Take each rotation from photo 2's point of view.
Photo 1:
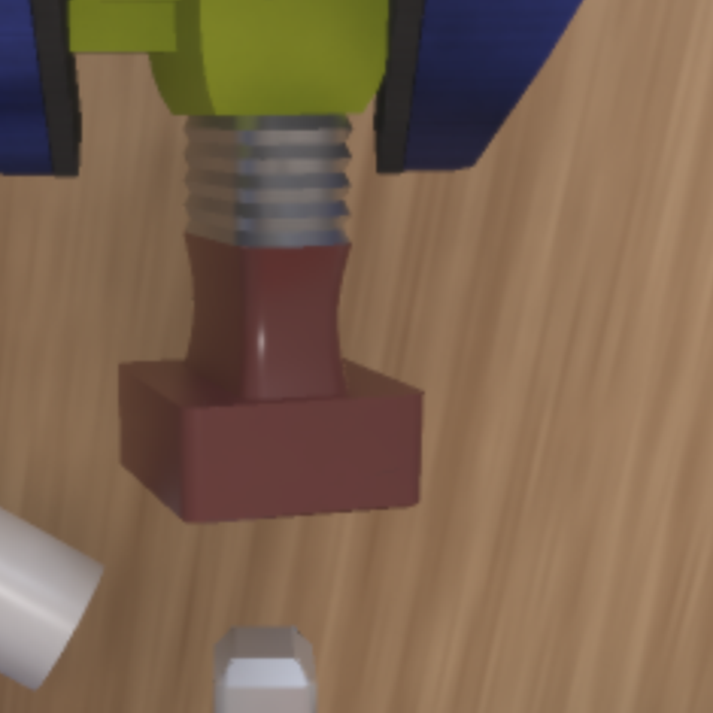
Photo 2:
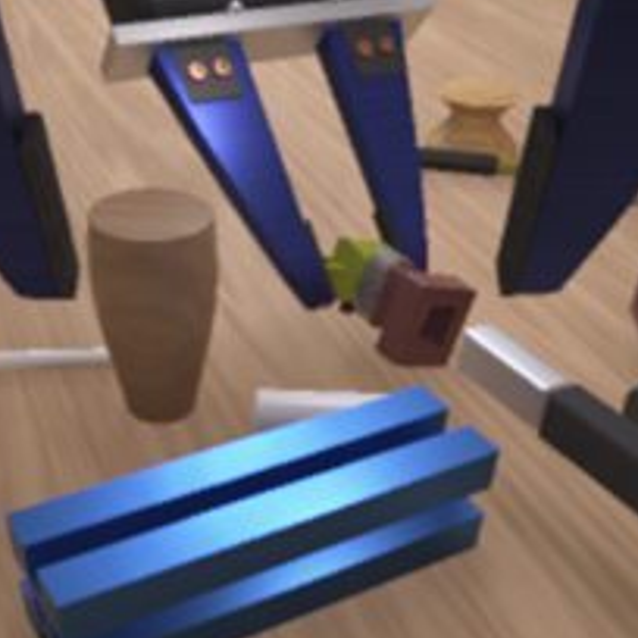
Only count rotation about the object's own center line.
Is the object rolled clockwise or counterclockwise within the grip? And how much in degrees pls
17° clockwise
